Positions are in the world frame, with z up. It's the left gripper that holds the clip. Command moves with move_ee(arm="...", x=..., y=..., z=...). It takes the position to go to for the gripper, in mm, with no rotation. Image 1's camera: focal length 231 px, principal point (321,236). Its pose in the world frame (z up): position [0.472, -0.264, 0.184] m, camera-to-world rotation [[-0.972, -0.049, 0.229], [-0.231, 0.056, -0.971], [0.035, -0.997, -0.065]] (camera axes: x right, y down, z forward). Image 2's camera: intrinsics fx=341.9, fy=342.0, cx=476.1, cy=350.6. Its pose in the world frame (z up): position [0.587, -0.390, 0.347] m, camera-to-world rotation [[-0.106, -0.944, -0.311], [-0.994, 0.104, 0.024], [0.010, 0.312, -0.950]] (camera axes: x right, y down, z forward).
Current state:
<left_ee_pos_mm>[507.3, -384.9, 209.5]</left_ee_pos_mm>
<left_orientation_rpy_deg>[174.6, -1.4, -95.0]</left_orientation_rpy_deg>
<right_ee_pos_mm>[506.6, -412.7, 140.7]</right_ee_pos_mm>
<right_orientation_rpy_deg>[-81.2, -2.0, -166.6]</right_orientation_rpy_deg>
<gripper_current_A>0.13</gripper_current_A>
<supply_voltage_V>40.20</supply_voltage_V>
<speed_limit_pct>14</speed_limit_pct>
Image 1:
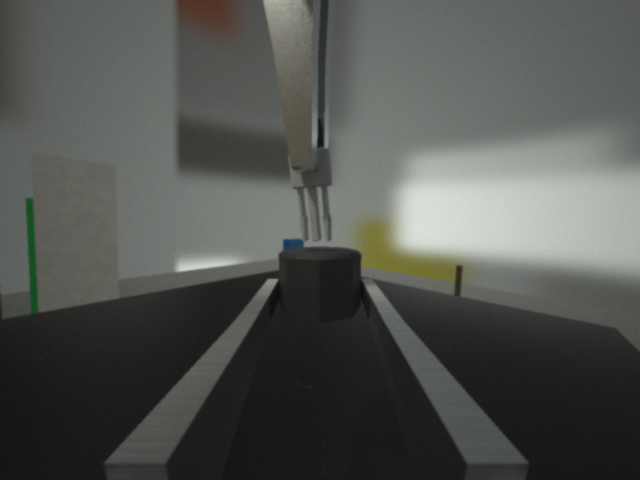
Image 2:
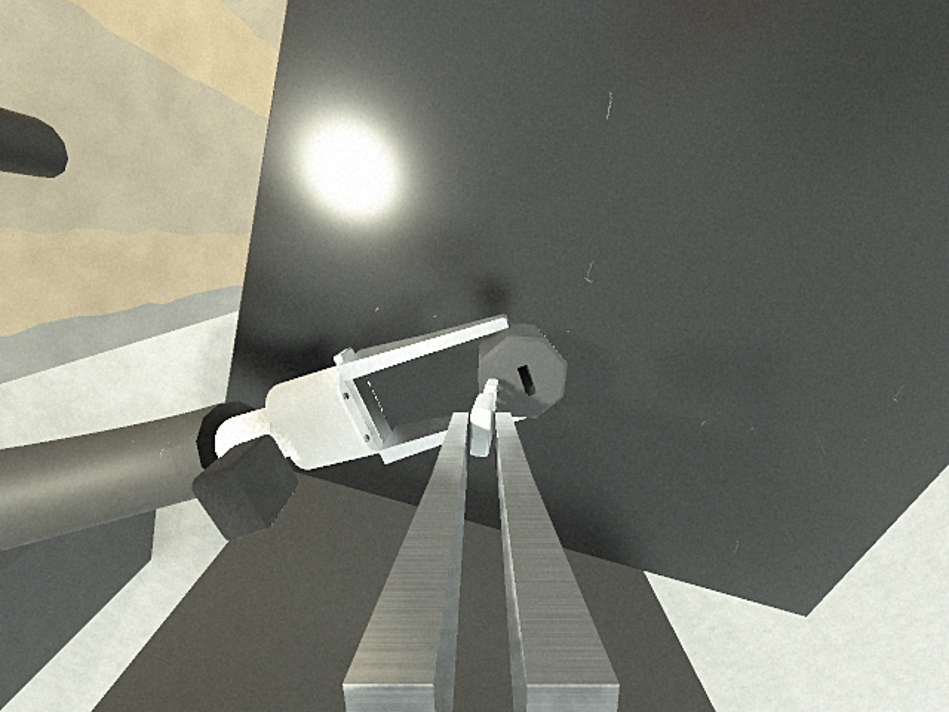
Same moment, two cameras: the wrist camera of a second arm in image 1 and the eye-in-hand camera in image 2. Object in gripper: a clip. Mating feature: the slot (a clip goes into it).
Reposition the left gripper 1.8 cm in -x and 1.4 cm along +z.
move_ee(arm="left", x=489.3, y=-384.9, z=223.5)

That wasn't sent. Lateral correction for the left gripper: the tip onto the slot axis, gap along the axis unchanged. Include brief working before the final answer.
Now at [507.3, -384.9, 209.5]
Move by [2.0, -20.7, 0.0]
x: 507.3 + 2.0 = 509.3
y: -384.9 - 20.7 = -405.6
z: 209.5 + 0.0 = 209.5
=> move_ee(arm="left", x=509.3, y=-405.6, z=209.5)

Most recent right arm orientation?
[-81.2, -2.0, -166.6]
